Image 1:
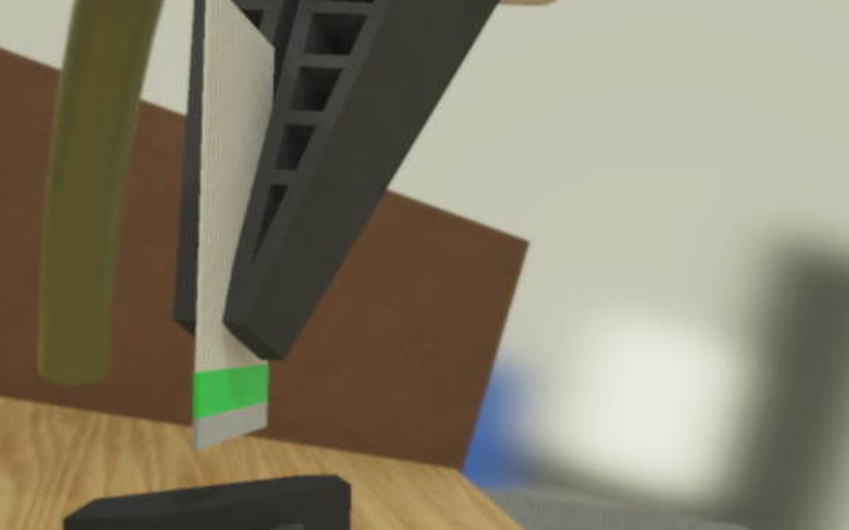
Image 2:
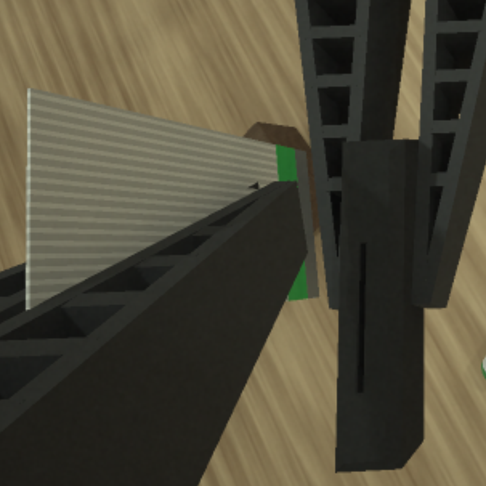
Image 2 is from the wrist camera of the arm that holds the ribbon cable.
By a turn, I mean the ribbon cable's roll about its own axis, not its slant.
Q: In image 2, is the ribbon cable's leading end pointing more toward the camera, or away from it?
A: Away

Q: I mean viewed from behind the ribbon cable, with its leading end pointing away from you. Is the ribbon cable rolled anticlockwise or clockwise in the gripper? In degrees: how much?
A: Anticlockwise, 11 degrees
